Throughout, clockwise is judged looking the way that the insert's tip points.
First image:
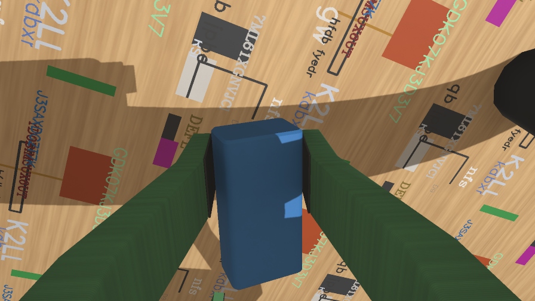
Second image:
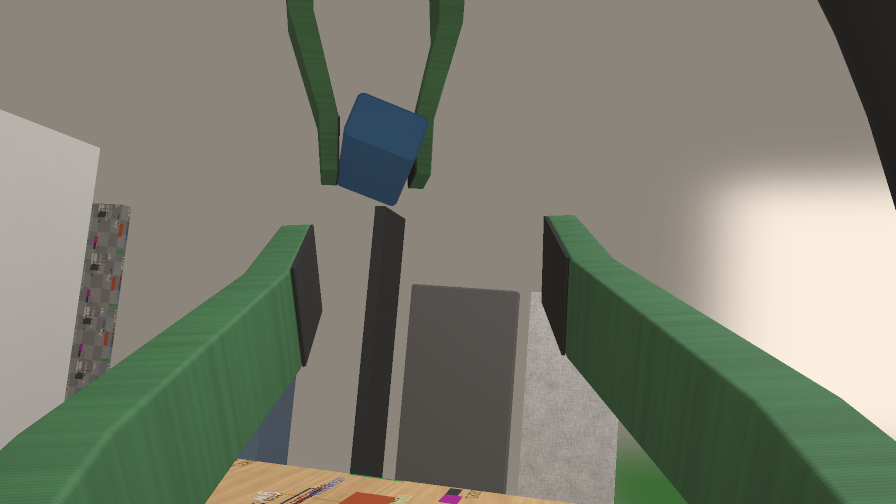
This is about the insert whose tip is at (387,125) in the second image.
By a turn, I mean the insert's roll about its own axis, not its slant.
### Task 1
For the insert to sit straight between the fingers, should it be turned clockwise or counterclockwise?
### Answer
clockwise
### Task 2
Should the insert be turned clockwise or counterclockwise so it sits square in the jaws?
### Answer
clockwise
